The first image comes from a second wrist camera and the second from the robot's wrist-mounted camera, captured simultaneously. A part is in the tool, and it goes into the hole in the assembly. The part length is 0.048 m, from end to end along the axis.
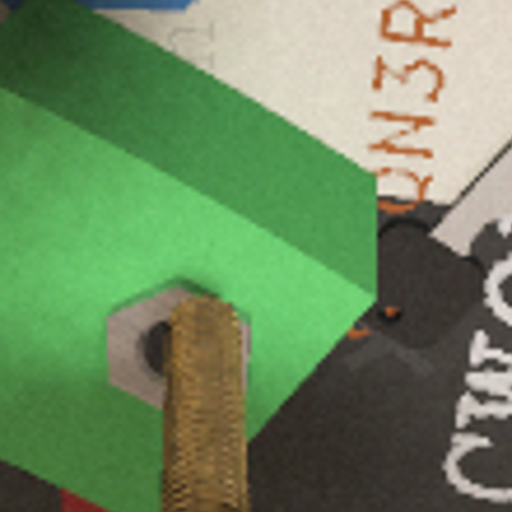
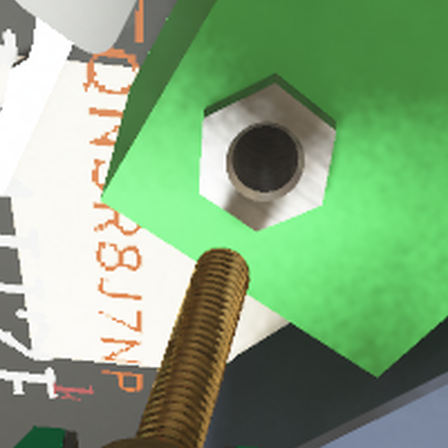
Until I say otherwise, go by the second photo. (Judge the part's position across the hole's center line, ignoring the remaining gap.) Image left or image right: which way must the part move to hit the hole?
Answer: Image right
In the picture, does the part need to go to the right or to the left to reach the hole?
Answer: It needs to go to the right.
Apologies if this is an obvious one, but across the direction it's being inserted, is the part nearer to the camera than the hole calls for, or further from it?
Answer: further
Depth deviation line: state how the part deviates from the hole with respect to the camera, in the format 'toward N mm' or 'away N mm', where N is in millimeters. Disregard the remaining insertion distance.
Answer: away 10.6 mm
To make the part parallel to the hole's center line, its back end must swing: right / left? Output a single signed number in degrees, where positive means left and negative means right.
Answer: -7
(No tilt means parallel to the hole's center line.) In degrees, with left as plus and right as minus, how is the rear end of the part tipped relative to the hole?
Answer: +7°
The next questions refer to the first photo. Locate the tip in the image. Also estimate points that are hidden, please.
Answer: (203, 324)
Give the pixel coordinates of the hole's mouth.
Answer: (177, 355)
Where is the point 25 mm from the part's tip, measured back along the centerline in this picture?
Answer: (204, 474)
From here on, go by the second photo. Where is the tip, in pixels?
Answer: (223, 271)
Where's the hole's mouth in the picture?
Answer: (265, 163)
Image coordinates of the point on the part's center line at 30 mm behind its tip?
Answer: (175, 421)
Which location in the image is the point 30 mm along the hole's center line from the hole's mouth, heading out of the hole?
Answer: (257, 303)
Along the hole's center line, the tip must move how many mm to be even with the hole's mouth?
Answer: 9.0 mm
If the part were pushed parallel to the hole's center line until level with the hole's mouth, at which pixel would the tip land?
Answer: (226, 234)
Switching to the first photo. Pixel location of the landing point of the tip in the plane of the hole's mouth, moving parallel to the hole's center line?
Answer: (213, 282)
